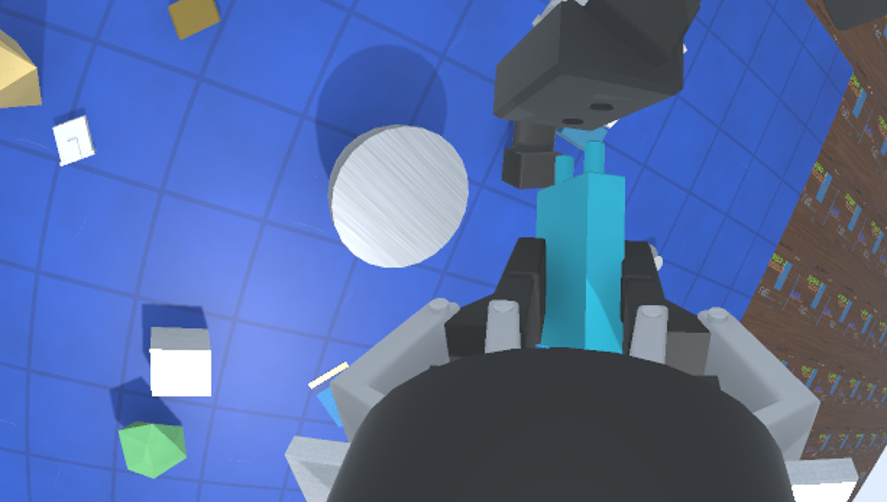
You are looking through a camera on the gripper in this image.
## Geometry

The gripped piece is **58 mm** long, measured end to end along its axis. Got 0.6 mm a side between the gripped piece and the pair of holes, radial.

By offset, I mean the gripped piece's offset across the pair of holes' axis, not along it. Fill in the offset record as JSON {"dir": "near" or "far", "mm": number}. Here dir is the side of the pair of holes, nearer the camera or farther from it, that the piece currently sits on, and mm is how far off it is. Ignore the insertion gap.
{"dir": "far", "mm": 4.5}
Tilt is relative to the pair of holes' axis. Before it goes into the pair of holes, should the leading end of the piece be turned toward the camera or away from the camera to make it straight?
toward
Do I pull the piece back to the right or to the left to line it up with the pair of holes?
right
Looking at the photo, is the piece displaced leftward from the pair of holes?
Yes
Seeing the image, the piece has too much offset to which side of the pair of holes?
The left
